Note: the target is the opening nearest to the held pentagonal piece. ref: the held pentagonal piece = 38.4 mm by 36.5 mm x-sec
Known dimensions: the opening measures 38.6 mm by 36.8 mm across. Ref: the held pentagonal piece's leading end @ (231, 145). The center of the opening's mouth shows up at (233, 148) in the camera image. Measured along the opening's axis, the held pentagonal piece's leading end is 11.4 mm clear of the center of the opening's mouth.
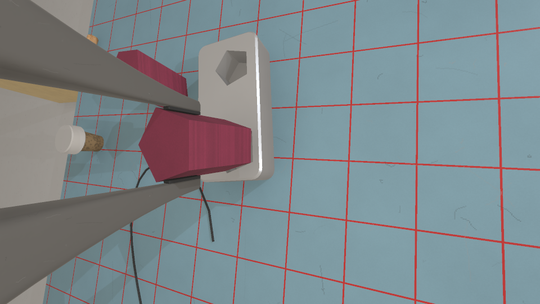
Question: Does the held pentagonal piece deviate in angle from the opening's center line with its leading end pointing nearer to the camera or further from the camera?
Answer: Nearer
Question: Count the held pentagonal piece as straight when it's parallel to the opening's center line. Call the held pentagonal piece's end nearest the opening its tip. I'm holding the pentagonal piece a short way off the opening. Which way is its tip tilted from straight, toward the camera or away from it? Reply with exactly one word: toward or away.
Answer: toward
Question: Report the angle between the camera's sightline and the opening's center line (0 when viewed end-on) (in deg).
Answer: 32°
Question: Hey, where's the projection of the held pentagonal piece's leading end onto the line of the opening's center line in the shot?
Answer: (225, 146)
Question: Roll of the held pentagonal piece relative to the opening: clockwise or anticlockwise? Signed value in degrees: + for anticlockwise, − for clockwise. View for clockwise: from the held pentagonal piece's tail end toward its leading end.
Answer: -7
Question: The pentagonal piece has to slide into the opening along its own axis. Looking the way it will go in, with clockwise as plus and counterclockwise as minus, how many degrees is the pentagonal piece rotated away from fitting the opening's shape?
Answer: +7°
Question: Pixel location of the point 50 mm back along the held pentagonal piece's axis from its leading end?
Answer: (176, 145)
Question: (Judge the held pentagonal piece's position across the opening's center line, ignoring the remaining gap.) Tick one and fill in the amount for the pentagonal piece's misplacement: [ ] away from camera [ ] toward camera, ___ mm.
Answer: Toward camera, 4.8 mm
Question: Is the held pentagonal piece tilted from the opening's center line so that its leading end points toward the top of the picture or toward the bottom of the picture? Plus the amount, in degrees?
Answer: Up, 9°
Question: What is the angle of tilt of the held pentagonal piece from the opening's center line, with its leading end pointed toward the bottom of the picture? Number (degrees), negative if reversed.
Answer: -9
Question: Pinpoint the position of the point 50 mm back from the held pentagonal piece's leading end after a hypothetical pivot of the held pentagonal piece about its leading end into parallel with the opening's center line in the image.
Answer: (181, 131)
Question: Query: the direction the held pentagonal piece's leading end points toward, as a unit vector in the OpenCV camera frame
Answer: [0.43, -0.02, 0.90]
